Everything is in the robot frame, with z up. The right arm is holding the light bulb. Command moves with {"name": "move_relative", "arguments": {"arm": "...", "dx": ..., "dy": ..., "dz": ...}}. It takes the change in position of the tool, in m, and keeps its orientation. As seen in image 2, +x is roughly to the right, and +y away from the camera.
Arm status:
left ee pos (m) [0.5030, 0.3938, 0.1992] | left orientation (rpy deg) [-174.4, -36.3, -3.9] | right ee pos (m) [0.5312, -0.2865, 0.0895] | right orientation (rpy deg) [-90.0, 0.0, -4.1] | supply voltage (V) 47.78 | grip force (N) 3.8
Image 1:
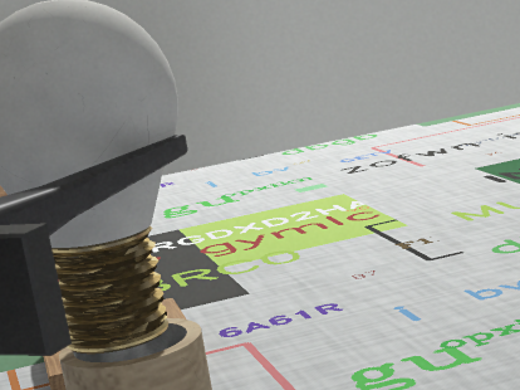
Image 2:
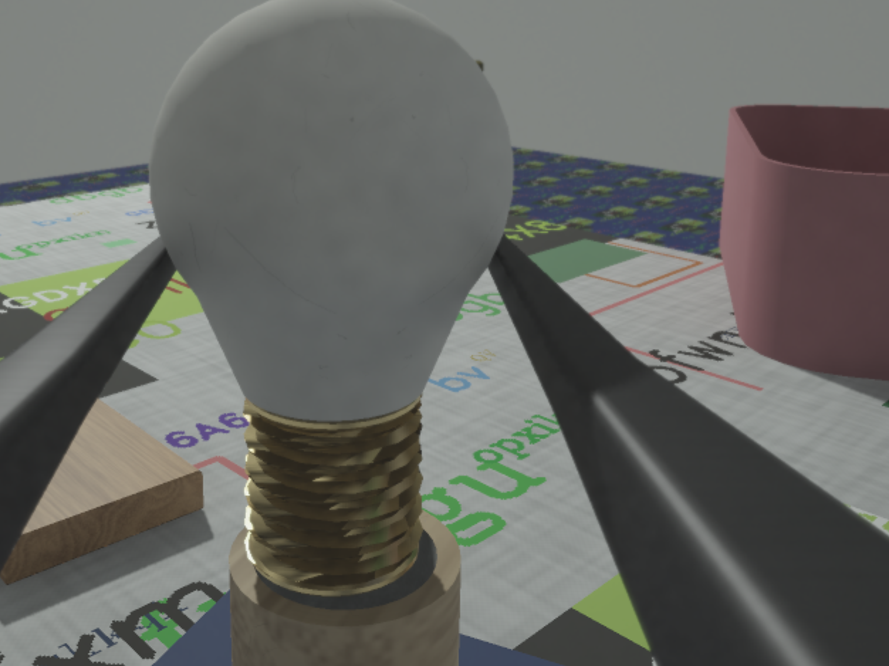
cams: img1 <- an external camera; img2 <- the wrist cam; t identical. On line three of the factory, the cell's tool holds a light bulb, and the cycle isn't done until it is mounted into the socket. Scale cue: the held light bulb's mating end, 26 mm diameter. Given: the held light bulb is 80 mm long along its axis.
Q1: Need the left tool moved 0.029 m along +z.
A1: {"name": "move_relative", "arguments": {"arm": "left", "dx": 0.0000, "dy": 0.0000, "dz": 0.0290}}

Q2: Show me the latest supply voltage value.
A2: 47.78 V

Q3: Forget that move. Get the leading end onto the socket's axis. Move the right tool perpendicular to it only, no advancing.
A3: {"name": "move_relative", "arguments": {"arm": "right", "dx": 0.0018, "dy": 0.0024, "dz": 0.0000}}
